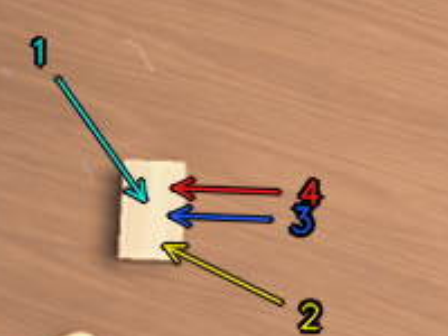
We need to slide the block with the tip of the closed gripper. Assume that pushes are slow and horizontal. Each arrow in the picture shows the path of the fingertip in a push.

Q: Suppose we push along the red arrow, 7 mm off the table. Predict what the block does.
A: It slides, and turns counterclockwise by about 35° (seen from above).
